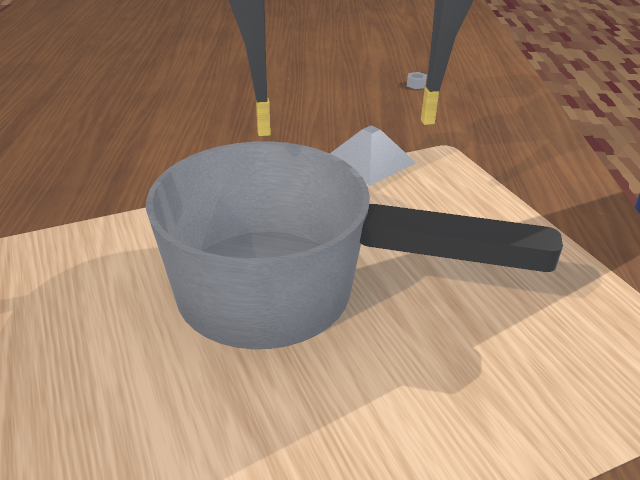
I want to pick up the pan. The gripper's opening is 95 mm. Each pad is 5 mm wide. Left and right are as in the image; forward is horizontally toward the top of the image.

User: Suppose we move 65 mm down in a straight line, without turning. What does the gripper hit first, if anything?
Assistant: Nothing
